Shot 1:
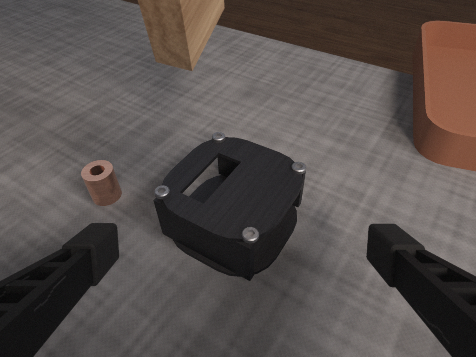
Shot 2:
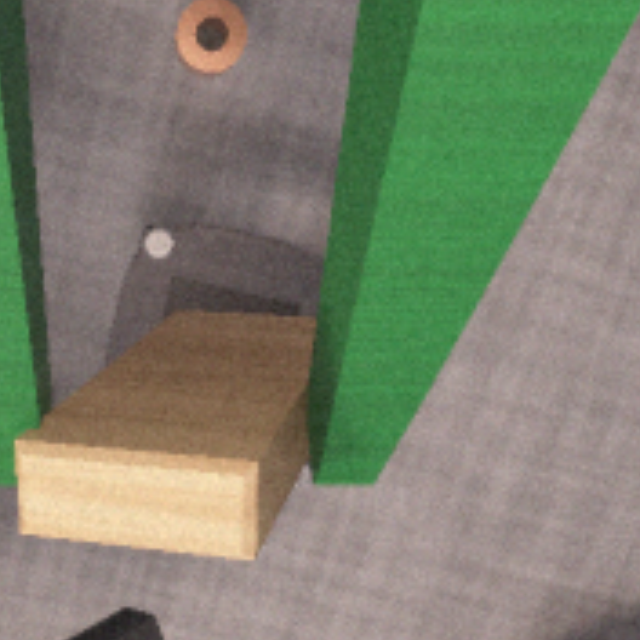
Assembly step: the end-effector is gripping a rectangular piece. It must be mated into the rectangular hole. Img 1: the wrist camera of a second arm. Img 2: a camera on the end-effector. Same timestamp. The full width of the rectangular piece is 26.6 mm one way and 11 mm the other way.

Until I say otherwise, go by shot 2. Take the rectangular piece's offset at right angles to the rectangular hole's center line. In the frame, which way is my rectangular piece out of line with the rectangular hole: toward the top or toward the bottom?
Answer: top

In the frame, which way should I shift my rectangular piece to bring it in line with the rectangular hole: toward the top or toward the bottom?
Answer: bottom

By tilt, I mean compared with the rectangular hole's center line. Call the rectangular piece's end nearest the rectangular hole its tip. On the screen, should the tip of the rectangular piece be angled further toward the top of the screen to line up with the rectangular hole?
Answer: No

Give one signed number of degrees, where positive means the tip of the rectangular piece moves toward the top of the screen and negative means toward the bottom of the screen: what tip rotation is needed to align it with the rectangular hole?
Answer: -6.5

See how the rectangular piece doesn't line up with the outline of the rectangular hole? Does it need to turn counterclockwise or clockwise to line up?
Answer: clockwise

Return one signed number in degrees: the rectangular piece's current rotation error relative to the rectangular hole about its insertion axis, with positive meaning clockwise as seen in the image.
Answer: -12.9

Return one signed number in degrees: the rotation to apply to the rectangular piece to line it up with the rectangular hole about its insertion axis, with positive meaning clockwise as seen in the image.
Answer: 12.9

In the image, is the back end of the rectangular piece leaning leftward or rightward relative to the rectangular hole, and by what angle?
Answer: Leftward, 17.5°

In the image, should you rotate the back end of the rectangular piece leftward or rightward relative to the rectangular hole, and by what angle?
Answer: Rightward, 17.5°
